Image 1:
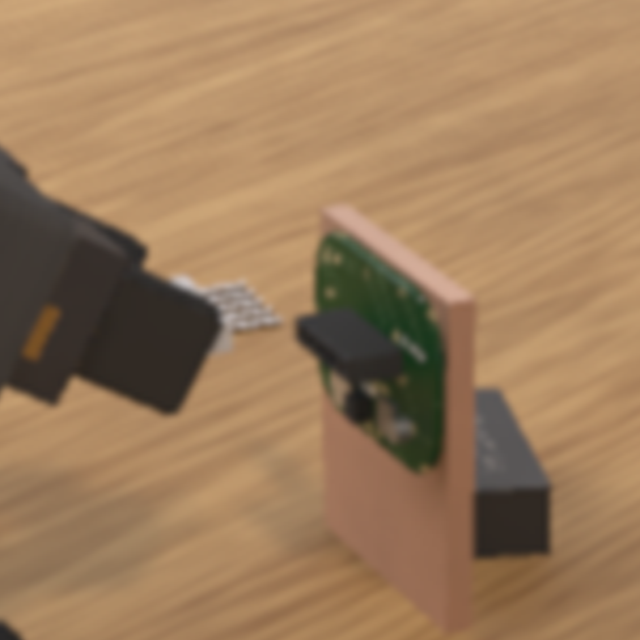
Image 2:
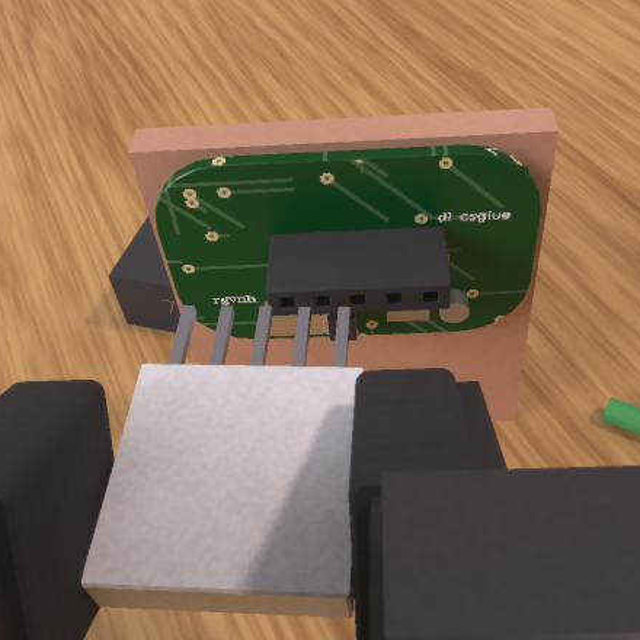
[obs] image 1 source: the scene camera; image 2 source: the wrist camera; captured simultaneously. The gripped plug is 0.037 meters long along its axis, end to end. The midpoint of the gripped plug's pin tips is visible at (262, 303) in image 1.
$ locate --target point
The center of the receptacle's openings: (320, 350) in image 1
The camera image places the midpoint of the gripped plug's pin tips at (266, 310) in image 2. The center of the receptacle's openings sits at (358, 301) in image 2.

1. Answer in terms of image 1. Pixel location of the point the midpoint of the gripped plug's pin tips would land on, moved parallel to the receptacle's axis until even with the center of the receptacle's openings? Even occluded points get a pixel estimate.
(296, 298)

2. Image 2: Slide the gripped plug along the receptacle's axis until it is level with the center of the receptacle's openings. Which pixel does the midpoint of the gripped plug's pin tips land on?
(270, 270)

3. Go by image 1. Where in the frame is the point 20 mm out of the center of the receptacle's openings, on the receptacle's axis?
(225, 365)

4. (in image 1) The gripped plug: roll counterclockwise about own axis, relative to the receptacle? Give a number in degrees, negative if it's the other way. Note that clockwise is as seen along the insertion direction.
0

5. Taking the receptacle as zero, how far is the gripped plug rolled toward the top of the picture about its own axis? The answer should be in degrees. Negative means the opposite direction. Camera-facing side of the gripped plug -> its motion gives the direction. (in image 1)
0

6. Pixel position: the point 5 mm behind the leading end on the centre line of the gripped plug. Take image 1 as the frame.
(238, 308)

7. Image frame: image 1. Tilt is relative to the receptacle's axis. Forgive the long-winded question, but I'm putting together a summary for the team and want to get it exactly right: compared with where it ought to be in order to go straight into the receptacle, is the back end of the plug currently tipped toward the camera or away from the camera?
Away

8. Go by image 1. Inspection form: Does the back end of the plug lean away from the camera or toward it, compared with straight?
The back end leans 4° away from the camera.

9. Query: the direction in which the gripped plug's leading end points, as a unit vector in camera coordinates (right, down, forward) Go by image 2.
[0.06, -0.75, 0.65]

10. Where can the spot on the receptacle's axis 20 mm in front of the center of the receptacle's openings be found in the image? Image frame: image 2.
(359, 419)

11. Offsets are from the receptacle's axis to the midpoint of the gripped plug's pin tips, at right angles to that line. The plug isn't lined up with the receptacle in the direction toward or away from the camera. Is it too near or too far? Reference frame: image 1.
Too far

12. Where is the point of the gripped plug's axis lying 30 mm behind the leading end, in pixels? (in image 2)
(229, 530)

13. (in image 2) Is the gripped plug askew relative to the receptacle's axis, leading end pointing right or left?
right

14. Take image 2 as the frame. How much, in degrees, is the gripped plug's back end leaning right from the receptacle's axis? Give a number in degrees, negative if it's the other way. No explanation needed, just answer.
-3

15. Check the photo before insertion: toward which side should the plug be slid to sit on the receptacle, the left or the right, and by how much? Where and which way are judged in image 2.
The right, 12.4 mm

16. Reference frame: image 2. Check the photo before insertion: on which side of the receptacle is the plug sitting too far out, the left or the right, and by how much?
The left, 12.4 mm
